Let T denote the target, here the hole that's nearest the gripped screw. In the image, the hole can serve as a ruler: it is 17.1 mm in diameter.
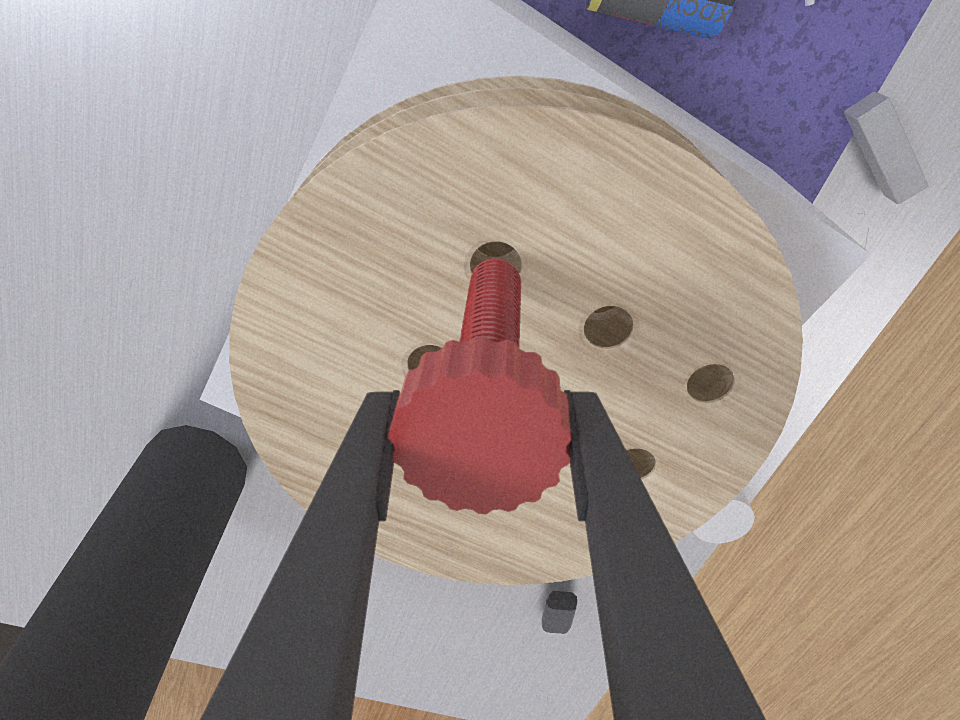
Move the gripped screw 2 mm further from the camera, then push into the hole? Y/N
No. Swing the gripped screw's tail end 3° to the right, pivoting on its tip. Then make that move, and push it straight in.
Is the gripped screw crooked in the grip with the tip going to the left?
No
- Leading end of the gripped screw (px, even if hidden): (495, 280)
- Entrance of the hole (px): (495, 267)
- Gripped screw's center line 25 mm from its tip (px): (491, 320)
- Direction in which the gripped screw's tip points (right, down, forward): [0.06, -0.54, 0.84]
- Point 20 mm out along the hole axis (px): (495, 294)
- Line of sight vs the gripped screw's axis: 26°
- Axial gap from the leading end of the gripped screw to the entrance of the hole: 14 mm
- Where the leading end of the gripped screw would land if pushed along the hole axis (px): (495, 262)
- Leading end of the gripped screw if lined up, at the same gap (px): (495, 285)
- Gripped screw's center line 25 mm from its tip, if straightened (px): (495, 319)
